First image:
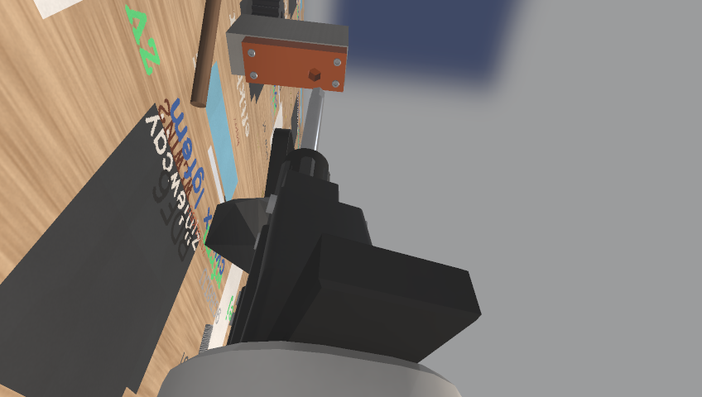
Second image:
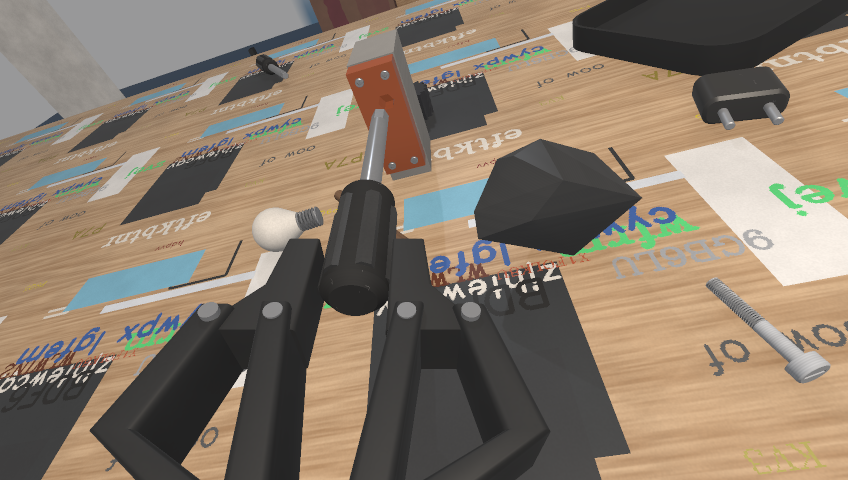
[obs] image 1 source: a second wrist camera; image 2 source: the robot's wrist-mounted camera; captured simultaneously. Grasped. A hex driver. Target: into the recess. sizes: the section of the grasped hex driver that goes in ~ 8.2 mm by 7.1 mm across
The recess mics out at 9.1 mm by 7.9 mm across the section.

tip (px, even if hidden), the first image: [317, 92]
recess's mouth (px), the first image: [314, 74]
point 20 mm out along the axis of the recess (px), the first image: [311, 88]
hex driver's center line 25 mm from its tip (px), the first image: [314, 114]
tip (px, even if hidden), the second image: [380, 115]
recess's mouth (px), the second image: [386, 102]
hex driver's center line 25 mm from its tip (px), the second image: [376, 141]
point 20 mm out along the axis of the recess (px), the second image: [383, 119]
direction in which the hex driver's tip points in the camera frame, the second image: [-0.01, -0.68, 0.74]
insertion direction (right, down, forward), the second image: [-0.01, -0.68, 0.74]
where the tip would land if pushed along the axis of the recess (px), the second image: [383, 94]
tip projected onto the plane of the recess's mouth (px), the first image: [320, 75]

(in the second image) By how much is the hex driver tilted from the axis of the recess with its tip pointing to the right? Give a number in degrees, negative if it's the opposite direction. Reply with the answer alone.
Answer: 0

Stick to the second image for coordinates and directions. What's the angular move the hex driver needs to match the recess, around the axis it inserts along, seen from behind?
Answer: 16 degrees counterclockwise

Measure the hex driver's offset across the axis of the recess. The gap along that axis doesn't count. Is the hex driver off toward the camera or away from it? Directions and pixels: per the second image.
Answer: toward
